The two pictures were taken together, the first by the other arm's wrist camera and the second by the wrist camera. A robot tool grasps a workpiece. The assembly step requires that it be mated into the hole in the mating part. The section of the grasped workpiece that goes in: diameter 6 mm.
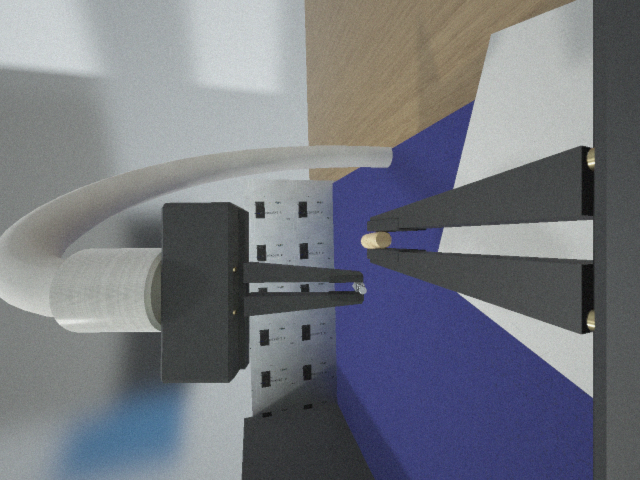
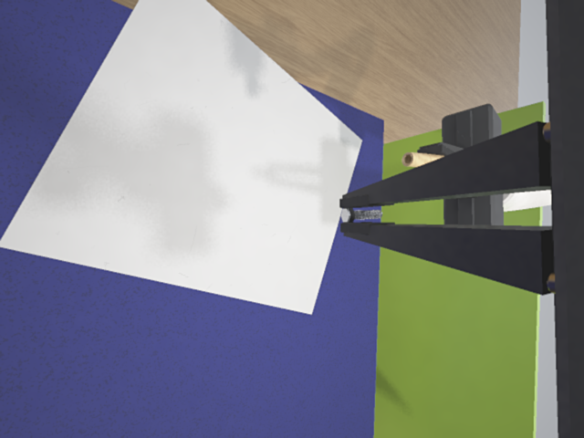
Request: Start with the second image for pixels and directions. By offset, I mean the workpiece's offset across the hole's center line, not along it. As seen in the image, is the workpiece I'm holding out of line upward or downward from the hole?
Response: downward
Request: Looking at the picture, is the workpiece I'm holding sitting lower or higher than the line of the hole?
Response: lower
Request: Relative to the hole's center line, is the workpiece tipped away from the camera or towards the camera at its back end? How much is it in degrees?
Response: 3° away
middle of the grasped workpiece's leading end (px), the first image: (363, 290)
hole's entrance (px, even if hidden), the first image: (368, 241)
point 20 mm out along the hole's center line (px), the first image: (362, 241)
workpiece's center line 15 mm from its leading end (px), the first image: (360, 287)
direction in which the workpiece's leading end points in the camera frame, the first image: [-0.01, -0.03, -1.00]
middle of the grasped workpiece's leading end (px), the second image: (379, 214)
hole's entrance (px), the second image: (407, 159)
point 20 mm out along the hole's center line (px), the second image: (386, 157)
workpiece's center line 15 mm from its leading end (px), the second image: (360, 214)
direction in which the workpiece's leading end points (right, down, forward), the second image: [0.94, -0.04, 0.34]
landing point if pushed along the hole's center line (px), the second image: (407, 213)
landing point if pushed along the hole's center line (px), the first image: (371, 296)
